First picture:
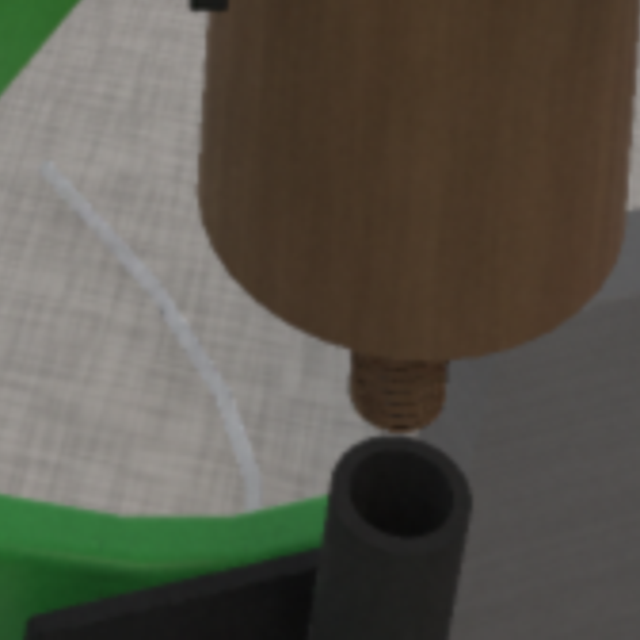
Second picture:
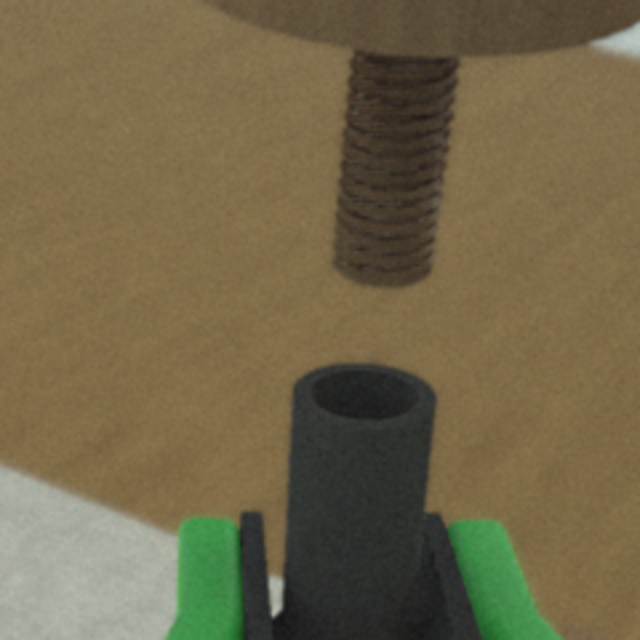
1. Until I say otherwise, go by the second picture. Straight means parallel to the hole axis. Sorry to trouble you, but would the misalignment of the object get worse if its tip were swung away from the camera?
Yes
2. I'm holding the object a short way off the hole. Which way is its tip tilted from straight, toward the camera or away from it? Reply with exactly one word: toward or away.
away
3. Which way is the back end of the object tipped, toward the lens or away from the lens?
Toward the lens
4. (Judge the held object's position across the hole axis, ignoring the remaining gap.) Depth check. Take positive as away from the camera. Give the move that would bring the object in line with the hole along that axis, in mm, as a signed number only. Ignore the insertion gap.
+2.1
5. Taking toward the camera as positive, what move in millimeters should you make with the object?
-2.1 mm
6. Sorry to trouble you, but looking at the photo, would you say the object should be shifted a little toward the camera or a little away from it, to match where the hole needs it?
away
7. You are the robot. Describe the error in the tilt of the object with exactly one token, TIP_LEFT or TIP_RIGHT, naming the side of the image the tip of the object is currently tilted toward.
TIP_LEFT
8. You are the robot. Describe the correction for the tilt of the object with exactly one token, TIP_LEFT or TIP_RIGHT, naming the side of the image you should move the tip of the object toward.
TIP_RIGHT
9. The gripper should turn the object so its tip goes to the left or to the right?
So the tip goes to the right.
